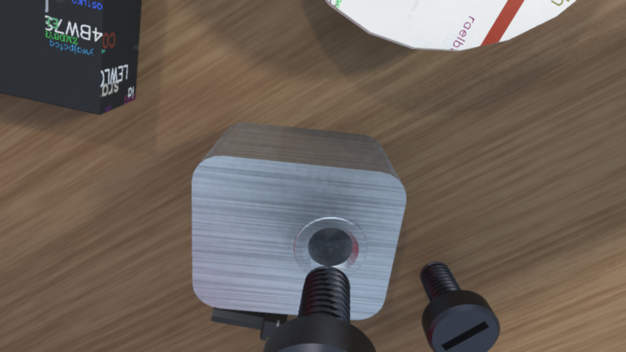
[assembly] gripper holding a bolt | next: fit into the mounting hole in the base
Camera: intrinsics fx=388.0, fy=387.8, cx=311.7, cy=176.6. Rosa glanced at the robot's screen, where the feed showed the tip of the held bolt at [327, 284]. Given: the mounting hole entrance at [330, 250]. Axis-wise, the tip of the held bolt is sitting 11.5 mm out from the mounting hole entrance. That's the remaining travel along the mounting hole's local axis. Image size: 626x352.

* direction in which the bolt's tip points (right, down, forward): [0.09, -0.37, 0.93]
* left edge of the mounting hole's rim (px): [307, 251]
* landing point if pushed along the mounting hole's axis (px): [326, 264]
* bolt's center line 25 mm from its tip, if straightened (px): [330, 339]
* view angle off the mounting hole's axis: 33°
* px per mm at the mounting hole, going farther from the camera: 2.4
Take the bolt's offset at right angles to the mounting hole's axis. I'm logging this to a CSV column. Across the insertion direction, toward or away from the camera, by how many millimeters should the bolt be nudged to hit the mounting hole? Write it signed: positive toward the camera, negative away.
6.0
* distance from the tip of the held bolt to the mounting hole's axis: 6.3 mm
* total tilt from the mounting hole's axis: 5°
